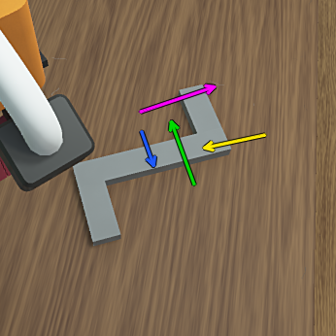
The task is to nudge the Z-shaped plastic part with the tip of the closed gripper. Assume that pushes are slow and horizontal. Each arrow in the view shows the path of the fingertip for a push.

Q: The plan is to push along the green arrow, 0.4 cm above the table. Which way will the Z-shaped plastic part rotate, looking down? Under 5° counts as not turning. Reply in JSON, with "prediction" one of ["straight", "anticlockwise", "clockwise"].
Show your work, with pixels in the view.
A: The push goes from [194, 184] to [171, 121].
In the view, it goes mostly up.
The center of mass is at [151, 159].
The push's line passes right of the center of mass.
Pushing up, right of the center of mass, turns it counterclockwise.
Answer: {"prediction": "anticlockwise"}
